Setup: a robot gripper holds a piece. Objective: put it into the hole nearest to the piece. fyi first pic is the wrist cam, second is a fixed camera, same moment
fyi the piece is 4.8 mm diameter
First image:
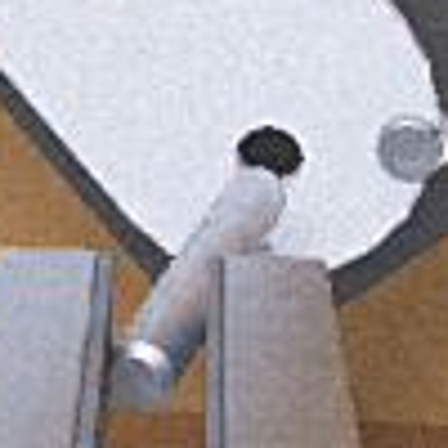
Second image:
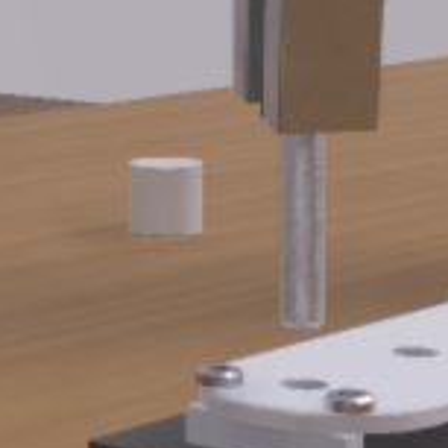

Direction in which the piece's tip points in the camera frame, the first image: [0.26, -0.33, 0.91]
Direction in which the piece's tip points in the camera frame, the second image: [0.01, 1.00, 0.02]

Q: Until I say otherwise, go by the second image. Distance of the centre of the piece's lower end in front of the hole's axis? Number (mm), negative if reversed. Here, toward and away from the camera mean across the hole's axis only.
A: -0.1
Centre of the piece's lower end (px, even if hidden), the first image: [258, 193]
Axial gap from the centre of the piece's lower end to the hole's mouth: 6.5 mm
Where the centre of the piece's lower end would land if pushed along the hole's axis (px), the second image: [301, 384]
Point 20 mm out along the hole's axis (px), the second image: [306, 208]
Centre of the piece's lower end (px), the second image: [302, 327]
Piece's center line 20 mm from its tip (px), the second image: [302, 148]

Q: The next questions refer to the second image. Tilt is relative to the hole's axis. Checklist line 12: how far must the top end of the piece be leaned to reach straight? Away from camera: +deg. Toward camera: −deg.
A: -7.7°

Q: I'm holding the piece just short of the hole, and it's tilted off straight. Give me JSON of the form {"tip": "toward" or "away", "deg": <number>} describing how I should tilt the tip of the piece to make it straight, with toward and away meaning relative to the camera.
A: {"tip": "away", "deg": 7.7}
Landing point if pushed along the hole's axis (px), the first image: [267, 160]
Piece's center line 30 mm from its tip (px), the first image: [146, 364]
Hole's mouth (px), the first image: [269, 158]
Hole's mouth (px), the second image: [303, 384]

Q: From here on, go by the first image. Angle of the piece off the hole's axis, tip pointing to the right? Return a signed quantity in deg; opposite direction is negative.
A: 7.7
